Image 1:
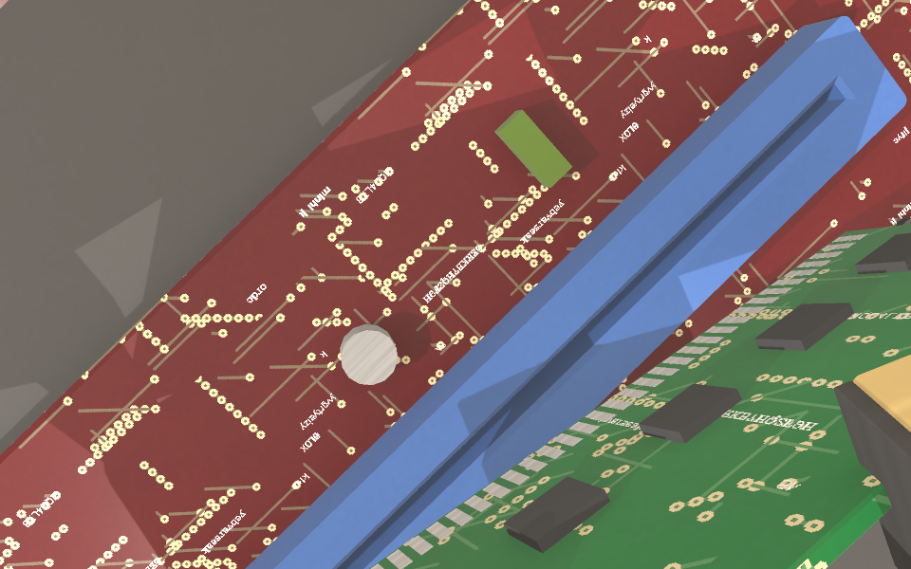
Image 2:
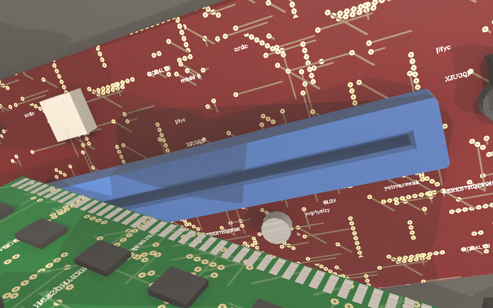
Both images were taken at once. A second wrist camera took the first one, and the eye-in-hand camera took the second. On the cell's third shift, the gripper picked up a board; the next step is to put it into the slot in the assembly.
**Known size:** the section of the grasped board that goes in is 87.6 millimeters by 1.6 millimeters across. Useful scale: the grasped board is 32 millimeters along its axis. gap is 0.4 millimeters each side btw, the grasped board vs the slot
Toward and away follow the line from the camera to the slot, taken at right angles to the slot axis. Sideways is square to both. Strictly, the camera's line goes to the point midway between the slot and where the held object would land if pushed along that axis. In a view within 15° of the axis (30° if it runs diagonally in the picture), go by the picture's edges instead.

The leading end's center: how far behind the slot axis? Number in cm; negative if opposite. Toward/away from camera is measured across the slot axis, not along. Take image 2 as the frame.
-0.4

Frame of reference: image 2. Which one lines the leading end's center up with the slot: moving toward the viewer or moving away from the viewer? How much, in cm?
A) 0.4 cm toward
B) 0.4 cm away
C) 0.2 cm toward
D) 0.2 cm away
B

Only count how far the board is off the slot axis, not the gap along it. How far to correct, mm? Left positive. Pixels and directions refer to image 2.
6 mm

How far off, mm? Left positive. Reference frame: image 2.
-6 mm

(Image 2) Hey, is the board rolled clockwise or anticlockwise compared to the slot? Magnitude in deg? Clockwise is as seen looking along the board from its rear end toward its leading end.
18° clockwise

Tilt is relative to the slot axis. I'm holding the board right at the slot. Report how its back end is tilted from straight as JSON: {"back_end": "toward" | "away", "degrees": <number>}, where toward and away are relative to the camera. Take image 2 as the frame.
{"back_end": "away", "degrees": 13}

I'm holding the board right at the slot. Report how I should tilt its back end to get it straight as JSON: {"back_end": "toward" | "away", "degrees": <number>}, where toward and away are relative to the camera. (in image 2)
{"back_end": "toward", "degrees": 13}

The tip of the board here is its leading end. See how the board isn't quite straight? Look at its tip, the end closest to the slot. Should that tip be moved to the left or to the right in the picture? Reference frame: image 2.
Left
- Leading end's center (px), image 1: (543, 454)
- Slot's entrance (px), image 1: (559, 367)
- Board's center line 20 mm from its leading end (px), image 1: (688, 501)
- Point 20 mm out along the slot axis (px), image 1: (629, 429)
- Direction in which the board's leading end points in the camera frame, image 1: [-0.38, 0.04, 0.92]
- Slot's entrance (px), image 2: (184, 189)
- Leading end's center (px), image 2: (194, 233)
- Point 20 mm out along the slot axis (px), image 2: (143, 242)
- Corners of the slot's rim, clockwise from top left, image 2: (19, 221), (401, 135), (403, 147), (24, 229)
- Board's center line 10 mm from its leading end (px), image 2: (156, 269)
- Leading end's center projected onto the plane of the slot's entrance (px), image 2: (219, 191)
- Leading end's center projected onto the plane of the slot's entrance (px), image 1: (502, 400)

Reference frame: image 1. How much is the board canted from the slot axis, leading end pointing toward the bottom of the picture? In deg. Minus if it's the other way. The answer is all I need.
11

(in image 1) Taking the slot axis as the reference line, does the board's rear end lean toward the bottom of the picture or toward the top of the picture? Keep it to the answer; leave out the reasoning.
Up
